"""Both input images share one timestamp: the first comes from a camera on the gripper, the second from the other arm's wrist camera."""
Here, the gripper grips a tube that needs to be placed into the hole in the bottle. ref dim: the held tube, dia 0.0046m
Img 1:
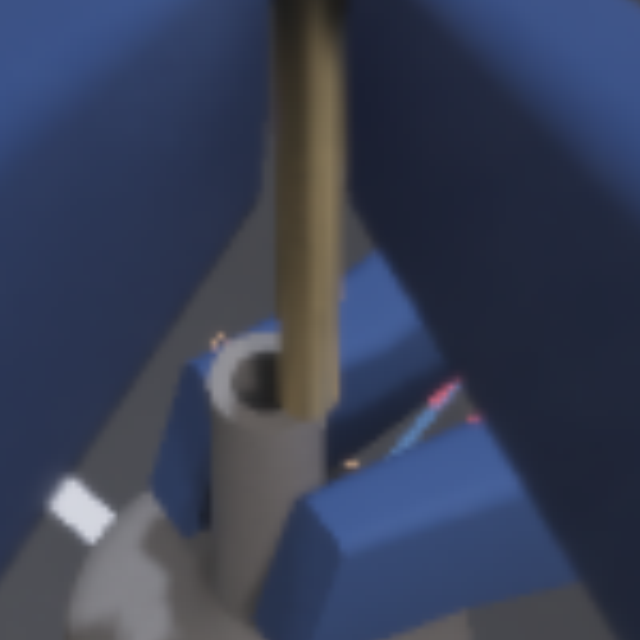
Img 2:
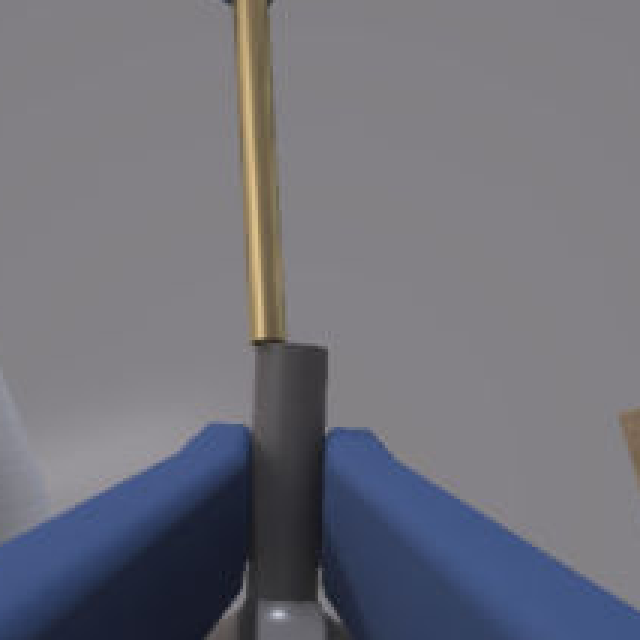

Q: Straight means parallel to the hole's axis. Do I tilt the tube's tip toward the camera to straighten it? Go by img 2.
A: No.
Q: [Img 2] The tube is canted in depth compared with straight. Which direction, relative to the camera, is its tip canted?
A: Toward the camera
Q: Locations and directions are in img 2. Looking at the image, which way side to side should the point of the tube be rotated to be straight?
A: Left
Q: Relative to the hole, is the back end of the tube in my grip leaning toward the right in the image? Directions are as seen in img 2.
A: No
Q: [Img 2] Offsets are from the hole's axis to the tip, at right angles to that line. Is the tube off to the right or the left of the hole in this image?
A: The left
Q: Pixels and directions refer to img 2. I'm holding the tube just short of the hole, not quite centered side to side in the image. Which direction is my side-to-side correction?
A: Rightward.
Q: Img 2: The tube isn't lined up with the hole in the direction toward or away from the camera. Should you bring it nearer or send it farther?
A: Farther
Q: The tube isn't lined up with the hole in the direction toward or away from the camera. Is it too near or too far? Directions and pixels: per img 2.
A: Too near
